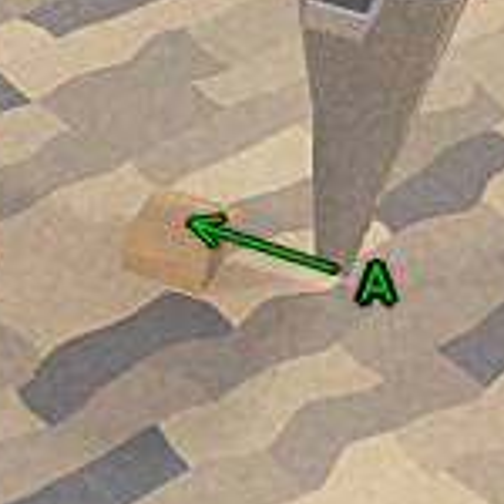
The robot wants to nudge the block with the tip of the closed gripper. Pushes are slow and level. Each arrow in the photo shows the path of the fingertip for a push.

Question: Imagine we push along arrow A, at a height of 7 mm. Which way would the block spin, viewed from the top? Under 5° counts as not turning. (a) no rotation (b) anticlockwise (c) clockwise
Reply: b
